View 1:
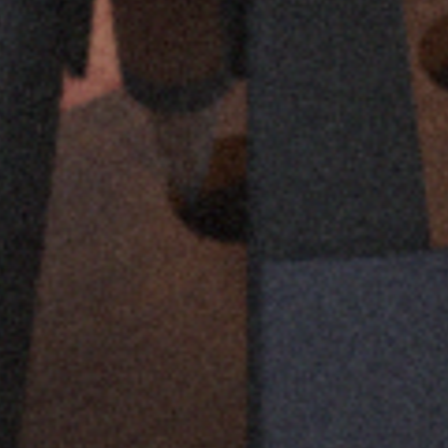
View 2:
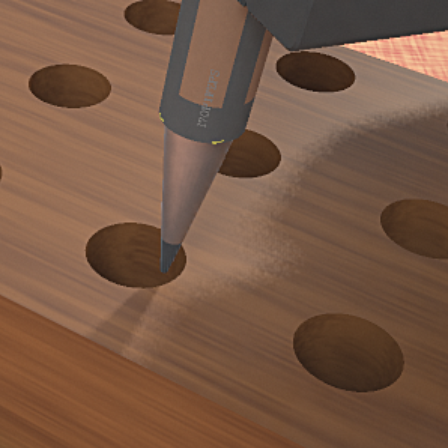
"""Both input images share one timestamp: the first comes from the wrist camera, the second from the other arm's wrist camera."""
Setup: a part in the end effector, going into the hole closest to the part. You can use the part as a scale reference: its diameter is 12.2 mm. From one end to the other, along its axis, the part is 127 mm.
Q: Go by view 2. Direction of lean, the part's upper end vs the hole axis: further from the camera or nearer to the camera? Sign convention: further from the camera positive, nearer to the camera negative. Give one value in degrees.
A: 0
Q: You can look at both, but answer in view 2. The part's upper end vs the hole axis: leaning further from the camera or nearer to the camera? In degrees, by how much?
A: 0 degrees
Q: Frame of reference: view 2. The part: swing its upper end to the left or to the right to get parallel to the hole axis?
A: left
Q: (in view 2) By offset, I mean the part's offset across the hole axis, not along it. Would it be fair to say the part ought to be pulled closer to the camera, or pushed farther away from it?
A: pushed
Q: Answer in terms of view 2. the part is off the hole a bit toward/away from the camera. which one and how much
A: toward, 3.2 mm
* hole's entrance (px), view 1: (238, 188)
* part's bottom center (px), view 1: (191, 203)
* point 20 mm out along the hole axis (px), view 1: (239, 88)
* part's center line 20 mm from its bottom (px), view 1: (182, 109)
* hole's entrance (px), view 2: (135, 254)
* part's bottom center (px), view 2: (163, 270)
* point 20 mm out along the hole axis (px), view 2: (152, 146)
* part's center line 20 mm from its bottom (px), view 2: (190, 164)
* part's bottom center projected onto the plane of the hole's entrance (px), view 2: (163, 271)
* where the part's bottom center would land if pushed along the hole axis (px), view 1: (191, 203)
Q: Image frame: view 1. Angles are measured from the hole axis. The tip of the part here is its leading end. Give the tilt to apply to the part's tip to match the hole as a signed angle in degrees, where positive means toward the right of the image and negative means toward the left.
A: -2°
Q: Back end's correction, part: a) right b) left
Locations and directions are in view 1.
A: a
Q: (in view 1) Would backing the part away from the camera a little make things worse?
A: No
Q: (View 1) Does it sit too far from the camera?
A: No.
